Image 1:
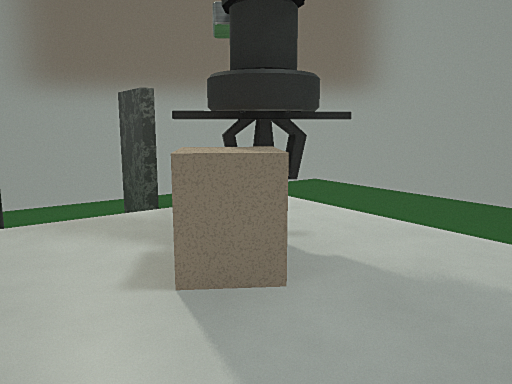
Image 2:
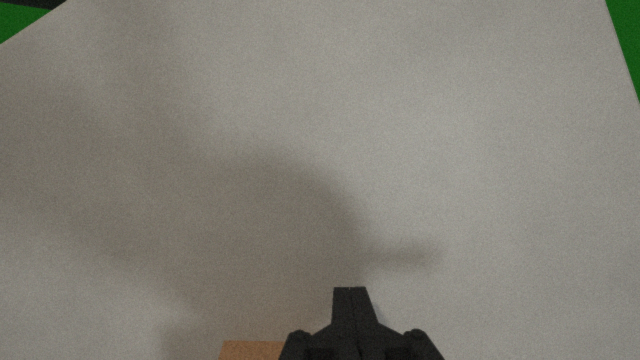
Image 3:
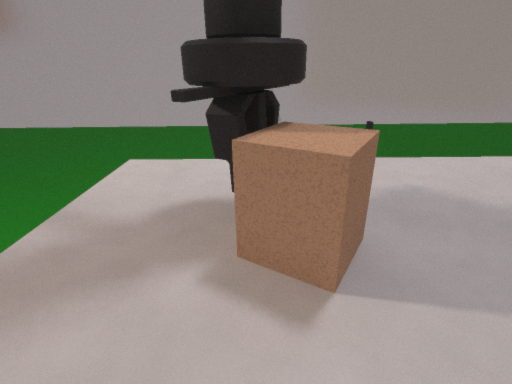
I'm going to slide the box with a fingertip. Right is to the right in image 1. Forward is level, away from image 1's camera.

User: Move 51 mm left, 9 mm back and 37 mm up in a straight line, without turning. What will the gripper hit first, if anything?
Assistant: Nothing
